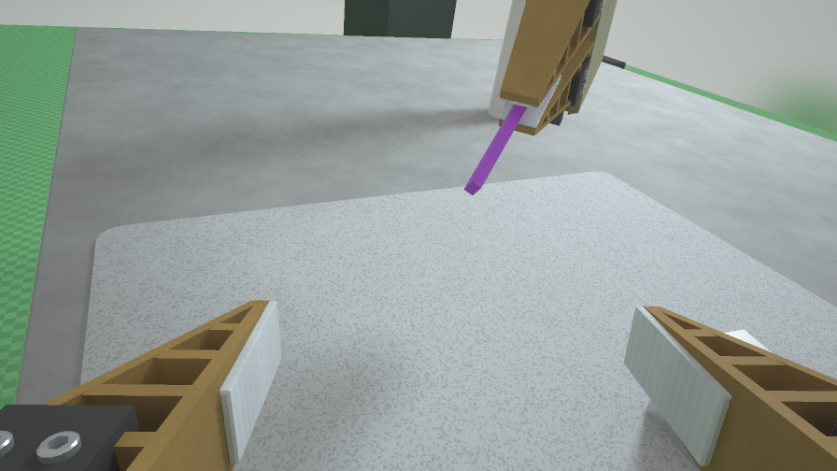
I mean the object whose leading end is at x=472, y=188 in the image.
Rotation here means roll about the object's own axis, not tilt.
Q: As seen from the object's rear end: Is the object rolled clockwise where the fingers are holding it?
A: no
